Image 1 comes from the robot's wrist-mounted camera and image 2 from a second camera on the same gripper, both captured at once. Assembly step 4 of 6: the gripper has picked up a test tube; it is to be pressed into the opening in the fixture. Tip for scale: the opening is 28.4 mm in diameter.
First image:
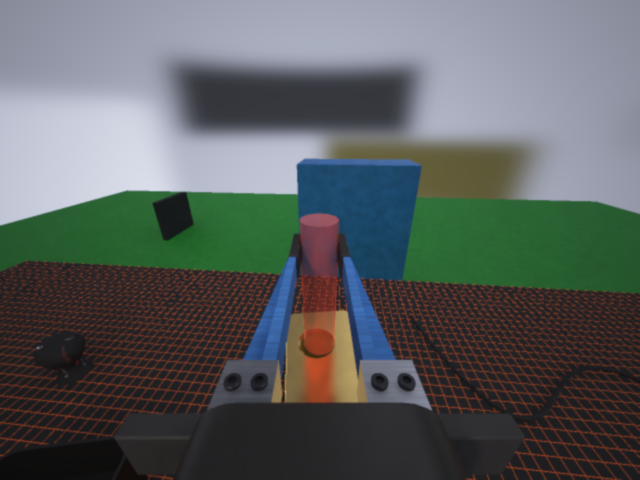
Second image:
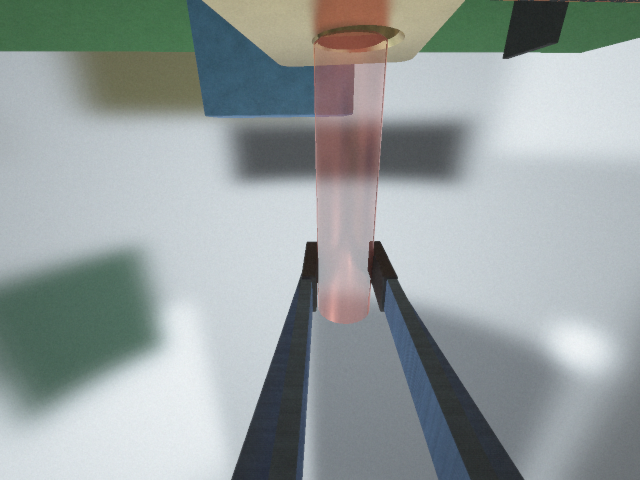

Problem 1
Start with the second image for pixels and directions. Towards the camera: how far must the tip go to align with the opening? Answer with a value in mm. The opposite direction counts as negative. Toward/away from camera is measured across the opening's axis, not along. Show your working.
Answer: The second image: tip at (350, 40), opening at (357, 41)
The first image: tip at (319, 343), opening at (316, 342)
Let g be the gap along the axis, d the offset away from the second image's camera, and s the offset to the right in the second image
s ≈ -2.4 mm
In the second image it looks -0.2 mm out along the axis: 0.97 g + 0.24 d = -0.2
In the first image it looks -0.8 mm out along the axis: 0.68 g + 0.74 d - 0.06 s = -0.8
Solving: g = 0.1 mm, d = -1.4 mm
Answer: -1.4
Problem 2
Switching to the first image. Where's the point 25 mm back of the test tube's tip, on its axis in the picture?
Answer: (319, 321)
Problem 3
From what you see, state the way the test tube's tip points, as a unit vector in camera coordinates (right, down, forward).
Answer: [0.00, 0.91, 0.43]
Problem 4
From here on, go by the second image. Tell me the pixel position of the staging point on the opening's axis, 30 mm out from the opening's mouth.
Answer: (354, 131)
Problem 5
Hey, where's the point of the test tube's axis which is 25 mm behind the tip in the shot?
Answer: (348, 118)
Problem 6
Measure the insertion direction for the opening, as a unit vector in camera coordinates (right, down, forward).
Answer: [-0.01, -0.93, -0.37]
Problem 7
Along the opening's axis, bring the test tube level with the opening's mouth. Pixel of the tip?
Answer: (350, 40)
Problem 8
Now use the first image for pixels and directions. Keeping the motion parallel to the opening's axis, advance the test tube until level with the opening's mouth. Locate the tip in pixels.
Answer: (319, 343)
